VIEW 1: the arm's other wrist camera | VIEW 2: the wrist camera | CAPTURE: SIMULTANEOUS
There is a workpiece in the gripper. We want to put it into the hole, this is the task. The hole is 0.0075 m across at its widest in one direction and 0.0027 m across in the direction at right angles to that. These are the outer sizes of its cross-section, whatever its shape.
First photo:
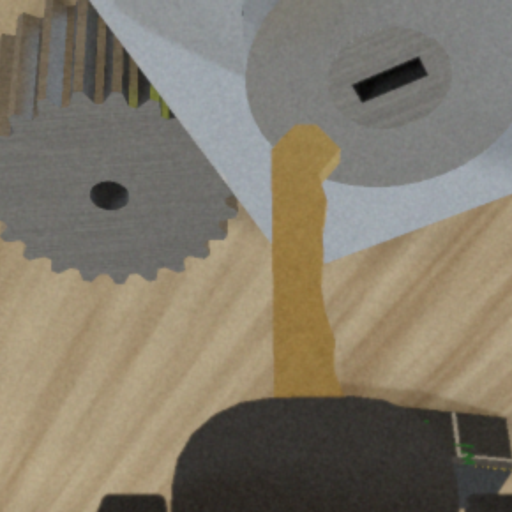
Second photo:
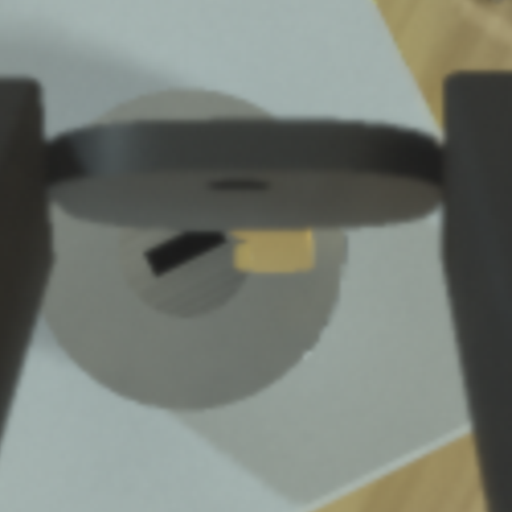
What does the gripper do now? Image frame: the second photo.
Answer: Tilt the workpiece's back end 7° down in the image, pivoting on its tip. Roll it 26° counterclockwise, as seen from its back end. Shift the workpiece 9 mm left and 1 mm up in the image. Then push it straight in.
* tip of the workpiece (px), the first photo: (305, 131)
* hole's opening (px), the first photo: (389, 79)
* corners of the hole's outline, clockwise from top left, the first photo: (351, 84), (418, 55), (428, 75), (361, 103)
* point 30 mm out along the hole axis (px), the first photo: (417, 304)
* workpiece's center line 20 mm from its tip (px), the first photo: (309, 303)
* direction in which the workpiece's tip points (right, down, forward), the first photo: [-0.02, -0.91, 0.40]
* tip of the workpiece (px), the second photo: (275, 261)
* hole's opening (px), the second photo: (185, 247)
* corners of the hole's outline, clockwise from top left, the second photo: (143, 252), (214, 216), (227, 242), (155, 279)
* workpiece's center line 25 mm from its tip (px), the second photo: (261, 220)
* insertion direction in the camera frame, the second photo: [0.09, 0.14, 0.99]
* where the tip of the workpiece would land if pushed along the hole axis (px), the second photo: (282, 261)
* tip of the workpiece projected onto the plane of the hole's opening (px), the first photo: (301, 72)
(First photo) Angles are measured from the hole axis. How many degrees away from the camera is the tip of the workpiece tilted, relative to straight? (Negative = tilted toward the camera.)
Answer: -7°
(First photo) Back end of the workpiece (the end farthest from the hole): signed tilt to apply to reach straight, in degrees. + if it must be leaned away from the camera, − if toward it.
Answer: -7°
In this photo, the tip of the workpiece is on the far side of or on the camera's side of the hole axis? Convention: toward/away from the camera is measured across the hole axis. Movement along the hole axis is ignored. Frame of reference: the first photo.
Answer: camera's side
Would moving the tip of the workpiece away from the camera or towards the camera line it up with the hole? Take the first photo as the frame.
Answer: away
